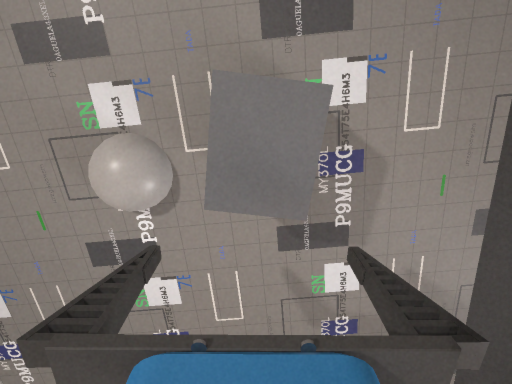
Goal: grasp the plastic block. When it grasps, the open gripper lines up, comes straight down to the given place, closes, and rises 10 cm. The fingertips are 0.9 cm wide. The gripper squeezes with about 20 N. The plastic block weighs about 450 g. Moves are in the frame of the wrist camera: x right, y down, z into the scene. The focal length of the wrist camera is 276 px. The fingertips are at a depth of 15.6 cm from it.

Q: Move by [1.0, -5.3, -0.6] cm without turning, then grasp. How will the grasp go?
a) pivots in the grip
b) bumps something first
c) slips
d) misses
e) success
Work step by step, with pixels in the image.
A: Open fingertips: [176, 156] and [370, 158]
Their height above the table: 10.8 cm
Way in: clear.
Between the pads: nothing. They close 0.9 cm short of it.
Answer: d
